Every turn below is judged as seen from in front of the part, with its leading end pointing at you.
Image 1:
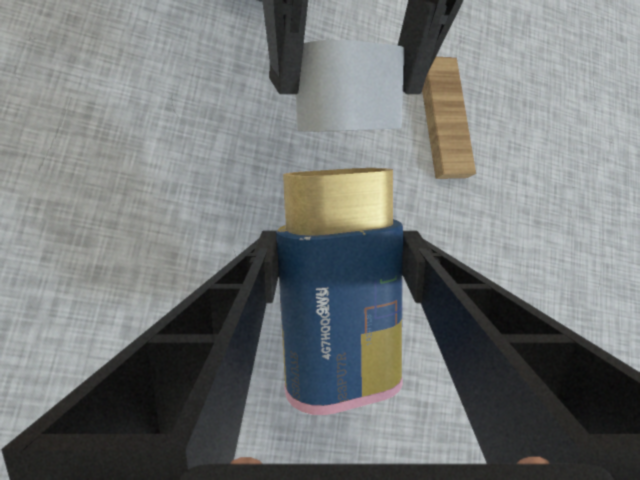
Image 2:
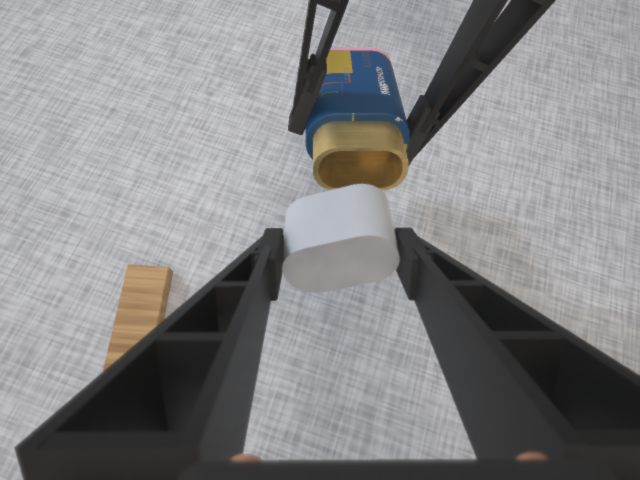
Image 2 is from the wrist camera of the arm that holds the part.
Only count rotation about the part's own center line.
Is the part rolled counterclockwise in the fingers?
no
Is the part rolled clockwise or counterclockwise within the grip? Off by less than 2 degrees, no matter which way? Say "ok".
clockwise
